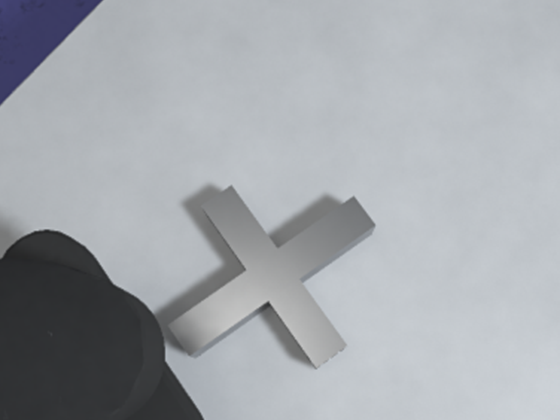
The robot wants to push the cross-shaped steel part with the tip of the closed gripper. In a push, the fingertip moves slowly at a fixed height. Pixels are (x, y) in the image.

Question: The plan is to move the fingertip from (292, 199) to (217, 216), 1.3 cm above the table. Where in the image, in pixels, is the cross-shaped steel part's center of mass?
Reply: (273, 277)

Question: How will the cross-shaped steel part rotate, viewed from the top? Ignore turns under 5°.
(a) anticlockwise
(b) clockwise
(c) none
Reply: a
